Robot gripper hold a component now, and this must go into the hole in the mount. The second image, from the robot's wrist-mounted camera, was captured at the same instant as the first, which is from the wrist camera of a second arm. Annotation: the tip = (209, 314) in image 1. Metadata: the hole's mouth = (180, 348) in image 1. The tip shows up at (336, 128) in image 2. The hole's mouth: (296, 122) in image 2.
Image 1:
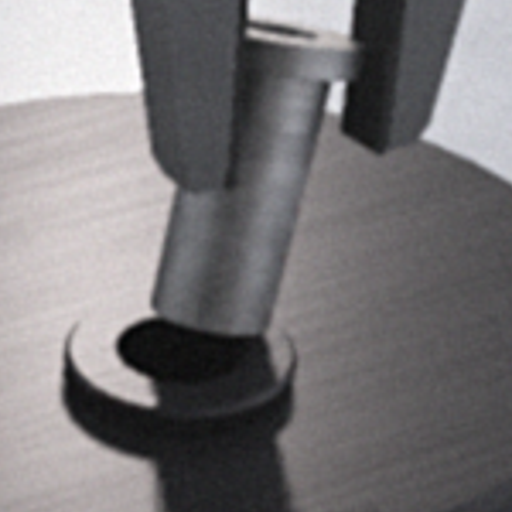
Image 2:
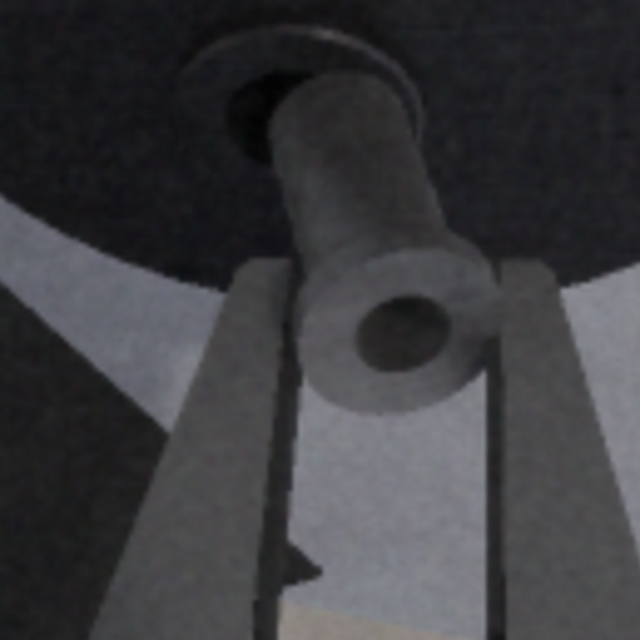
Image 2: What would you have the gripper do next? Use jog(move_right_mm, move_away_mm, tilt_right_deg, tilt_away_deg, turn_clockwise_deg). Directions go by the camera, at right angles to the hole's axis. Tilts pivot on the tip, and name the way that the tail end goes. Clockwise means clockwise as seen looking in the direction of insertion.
jog(-2.6, 1.3, -13, 12, 0)

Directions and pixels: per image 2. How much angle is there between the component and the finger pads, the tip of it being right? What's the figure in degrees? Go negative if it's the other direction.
-14
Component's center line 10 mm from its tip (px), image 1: (243, 172)
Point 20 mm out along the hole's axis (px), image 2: (270, 381)
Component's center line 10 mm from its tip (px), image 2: (368, 227)
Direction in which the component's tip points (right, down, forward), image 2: [-0.23, -0.47, 0.85]
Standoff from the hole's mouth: 1.5 mm
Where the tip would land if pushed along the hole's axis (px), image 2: (338, 111)
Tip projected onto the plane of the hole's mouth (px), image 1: (207, 332)

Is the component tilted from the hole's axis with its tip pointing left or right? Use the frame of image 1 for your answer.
Left
